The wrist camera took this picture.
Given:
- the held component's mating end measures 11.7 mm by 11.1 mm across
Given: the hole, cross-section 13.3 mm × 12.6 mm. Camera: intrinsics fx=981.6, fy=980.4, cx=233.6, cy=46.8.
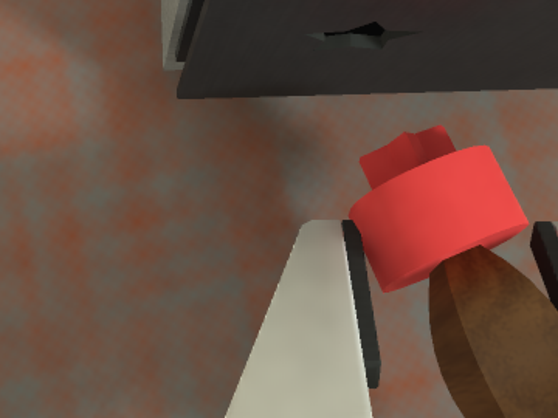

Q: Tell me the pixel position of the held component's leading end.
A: (398, 145)
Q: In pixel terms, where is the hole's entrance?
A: (359, 38)
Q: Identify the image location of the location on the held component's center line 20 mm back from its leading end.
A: (470, 294)
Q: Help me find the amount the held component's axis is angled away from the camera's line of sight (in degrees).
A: 78°
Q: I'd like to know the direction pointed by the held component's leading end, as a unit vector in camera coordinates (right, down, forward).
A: [-0.37, -0.86, 0.35]
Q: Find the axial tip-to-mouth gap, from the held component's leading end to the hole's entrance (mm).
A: 9.8 mm
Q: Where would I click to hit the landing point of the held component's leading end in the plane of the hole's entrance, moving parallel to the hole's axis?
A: (391, 69)
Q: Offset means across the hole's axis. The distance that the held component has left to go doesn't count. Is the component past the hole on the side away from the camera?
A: Yes
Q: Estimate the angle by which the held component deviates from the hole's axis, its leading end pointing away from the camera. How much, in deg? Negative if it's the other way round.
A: +5
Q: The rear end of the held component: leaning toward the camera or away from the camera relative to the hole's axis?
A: Toward
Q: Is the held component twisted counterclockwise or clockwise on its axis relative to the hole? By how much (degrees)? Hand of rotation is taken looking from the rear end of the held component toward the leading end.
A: Counterclockwise, 7°
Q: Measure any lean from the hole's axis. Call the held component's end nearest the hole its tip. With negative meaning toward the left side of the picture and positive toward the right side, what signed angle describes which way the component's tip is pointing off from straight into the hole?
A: -20°
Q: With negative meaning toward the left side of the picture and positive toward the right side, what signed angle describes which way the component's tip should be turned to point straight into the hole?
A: +20°
